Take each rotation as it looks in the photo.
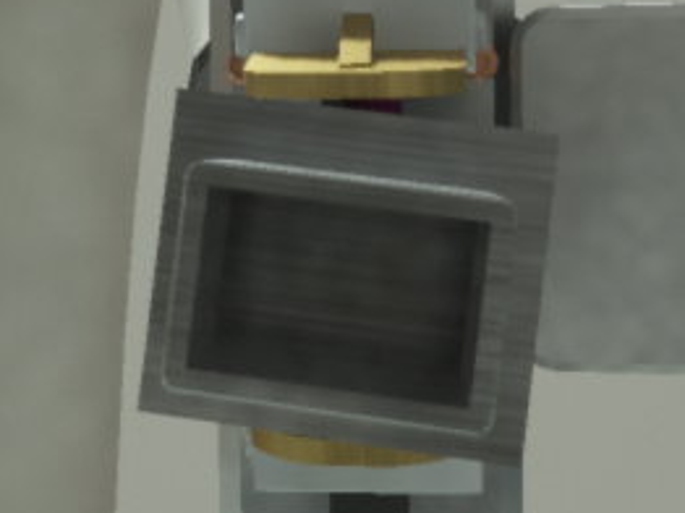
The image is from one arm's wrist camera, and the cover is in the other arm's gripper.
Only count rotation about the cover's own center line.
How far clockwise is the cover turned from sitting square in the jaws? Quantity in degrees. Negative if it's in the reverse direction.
8
